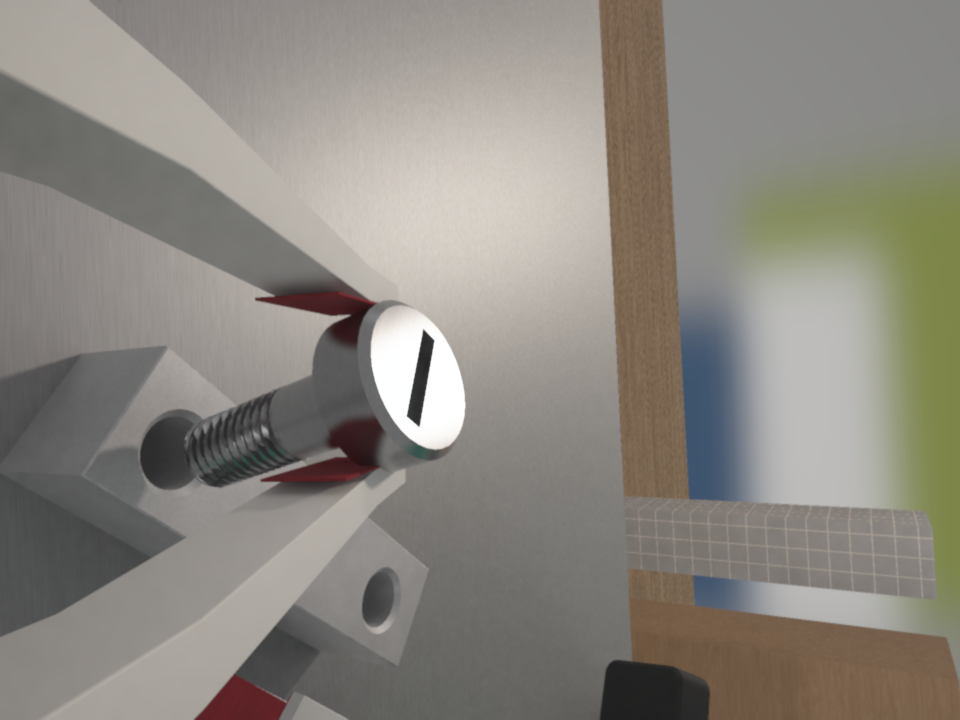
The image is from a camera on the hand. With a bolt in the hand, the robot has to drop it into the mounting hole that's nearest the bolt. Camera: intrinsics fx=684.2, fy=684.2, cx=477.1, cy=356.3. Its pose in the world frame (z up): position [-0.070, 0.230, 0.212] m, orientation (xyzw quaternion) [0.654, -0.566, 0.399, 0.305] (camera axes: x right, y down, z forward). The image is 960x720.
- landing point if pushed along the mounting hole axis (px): (182, 452)
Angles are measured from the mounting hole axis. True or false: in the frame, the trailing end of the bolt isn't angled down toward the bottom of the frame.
True
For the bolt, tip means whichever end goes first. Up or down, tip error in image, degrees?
Down 14.8°
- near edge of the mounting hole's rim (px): (144, 452)
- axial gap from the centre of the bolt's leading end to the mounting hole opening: 13.0 mm
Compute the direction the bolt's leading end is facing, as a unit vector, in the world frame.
[-0.25, -0.04, -0.97]
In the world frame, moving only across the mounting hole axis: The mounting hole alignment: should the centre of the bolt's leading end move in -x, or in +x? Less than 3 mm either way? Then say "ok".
ok
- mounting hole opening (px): (178, 453)
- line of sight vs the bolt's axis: 39.9°
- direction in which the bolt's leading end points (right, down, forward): [-0.83, 0.31, 0.47]
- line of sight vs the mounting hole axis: 36.7°
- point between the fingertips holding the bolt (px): (367, 384)
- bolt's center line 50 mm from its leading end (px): (347, 403)
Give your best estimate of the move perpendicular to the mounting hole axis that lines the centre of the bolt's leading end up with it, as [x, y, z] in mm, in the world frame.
[-0.3, 1.4, 0.0]
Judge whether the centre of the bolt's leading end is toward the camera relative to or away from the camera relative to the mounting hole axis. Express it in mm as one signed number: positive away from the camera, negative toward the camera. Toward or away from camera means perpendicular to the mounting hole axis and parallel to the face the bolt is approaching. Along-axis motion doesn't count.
+1.4
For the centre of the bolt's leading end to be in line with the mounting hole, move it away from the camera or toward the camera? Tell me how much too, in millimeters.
toward, 1.4 mm
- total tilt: 14.9°
